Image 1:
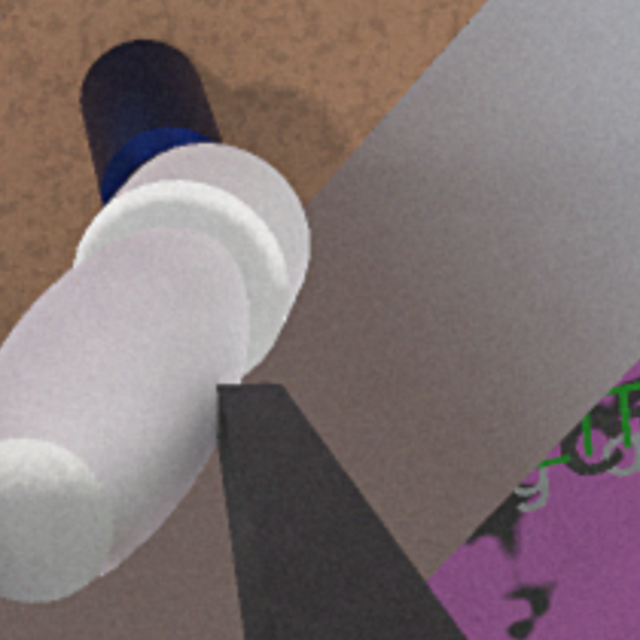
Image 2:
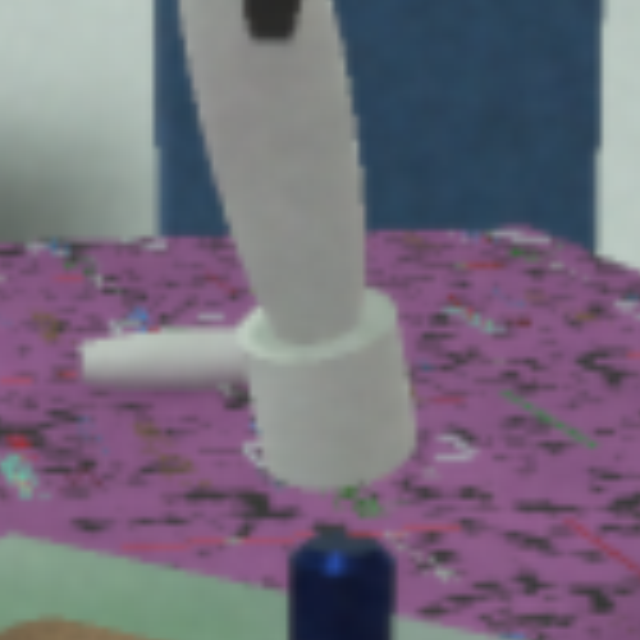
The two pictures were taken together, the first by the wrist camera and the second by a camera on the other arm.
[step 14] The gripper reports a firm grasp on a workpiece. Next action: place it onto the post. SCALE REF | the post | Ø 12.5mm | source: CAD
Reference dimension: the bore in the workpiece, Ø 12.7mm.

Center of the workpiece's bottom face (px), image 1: (209, 242)
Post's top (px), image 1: (170, 197)
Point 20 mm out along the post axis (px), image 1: (198, 293)
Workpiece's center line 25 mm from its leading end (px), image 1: (163, 312)
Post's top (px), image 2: (343, 543)
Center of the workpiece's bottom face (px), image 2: (341, 450)
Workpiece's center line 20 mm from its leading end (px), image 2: (312, 297)
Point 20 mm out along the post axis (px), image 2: (346, 373)
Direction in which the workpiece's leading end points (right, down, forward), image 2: [0.21, 0.82, 0.54]
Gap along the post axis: 11 mm
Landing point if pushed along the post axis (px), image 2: (339, 537)
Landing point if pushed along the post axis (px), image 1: (194, 194)
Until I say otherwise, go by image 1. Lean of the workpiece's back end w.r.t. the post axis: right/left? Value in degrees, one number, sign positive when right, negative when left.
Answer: -12
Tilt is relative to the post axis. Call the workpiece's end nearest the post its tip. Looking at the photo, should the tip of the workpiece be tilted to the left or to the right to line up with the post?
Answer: To the left.
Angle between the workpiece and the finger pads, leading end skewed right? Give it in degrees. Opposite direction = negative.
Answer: 13
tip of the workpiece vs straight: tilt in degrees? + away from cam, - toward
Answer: +16°
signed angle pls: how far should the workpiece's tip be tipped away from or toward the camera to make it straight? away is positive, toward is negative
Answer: -16°
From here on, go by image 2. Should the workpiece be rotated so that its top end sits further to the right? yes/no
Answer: yes
